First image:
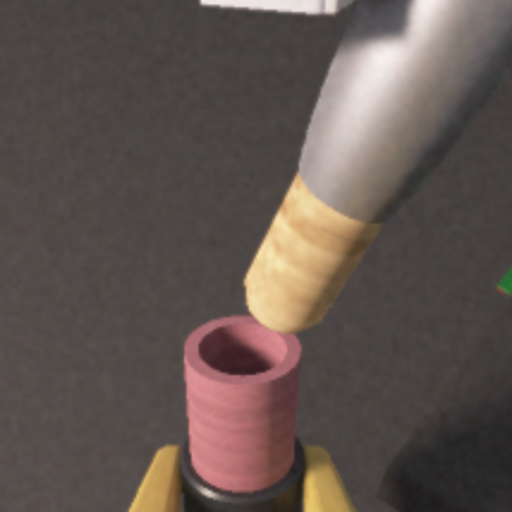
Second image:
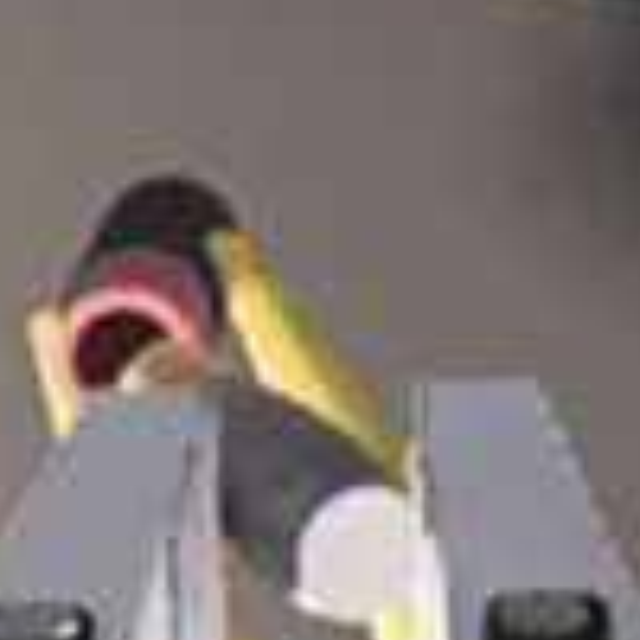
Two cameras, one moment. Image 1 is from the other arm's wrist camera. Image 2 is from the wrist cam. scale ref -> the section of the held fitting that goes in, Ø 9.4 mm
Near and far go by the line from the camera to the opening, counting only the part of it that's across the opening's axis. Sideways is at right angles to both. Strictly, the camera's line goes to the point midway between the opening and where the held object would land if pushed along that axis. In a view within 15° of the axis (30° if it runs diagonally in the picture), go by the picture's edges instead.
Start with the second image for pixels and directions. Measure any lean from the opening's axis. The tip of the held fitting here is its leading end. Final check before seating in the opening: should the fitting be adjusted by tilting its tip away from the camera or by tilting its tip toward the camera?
It should be adjusted by tilting its tip 9° toward the camera.
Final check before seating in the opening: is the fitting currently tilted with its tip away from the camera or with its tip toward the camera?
It is tilted with its tip 9° away from the camera.
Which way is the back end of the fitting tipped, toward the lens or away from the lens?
Toward the lens
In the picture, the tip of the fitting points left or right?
left
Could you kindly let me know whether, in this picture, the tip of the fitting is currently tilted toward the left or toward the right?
The tip is tilted toward the left.
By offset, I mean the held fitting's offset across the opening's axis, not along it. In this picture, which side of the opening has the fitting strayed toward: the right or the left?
It has strayed toward the right.
